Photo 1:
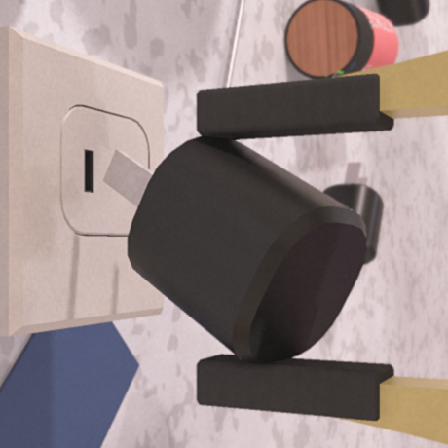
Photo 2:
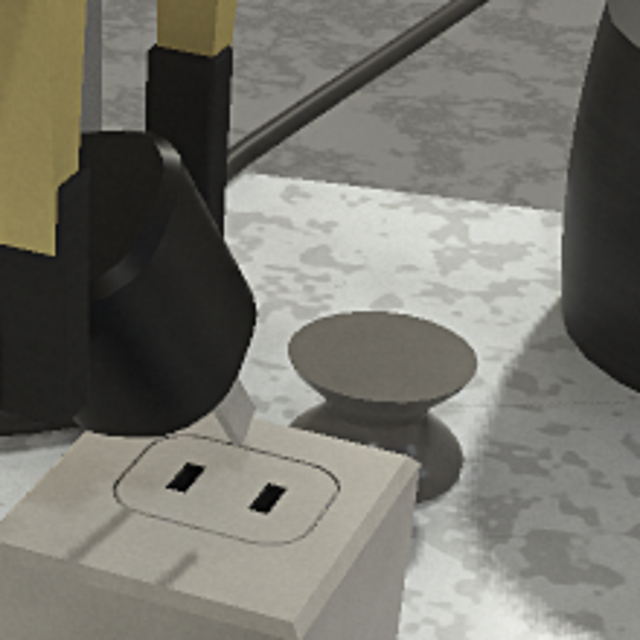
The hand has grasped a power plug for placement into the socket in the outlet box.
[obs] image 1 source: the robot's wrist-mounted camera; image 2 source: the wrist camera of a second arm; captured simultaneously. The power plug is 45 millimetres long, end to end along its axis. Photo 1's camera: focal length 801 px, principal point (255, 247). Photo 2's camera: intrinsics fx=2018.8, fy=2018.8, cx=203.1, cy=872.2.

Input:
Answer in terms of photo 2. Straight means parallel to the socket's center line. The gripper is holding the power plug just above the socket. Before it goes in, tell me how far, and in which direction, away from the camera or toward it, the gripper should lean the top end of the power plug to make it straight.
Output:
23 degrees, away from the camera
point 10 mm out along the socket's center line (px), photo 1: (153, 172)
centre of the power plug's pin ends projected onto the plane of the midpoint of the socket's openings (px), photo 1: (97, 171)
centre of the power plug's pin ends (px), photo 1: (137, 169)
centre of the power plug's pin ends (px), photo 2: (205, 426)
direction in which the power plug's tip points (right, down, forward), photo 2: [0.37, 0.41, 0.83]
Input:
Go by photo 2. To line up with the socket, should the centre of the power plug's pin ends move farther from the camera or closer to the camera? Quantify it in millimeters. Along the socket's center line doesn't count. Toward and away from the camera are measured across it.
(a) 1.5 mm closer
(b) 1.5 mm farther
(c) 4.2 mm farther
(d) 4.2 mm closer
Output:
a
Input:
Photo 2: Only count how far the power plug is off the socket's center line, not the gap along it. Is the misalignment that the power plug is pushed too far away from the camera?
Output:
Yes
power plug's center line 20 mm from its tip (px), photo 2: (150, 337)
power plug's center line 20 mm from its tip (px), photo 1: (206, 219)
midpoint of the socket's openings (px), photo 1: (108, 174)
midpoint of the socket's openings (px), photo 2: (226, 488)
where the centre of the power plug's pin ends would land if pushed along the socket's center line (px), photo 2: (202, 481)
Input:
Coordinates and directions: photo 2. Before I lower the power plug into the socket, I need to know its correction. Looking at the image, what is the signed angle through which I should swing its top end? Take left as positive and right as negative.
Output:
-23°
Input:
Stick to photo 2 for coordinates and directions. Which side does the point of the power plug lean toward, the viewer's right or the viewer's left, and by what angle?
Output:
The viewer's right, 23°
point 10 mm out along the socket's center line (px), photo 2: (230, 426)
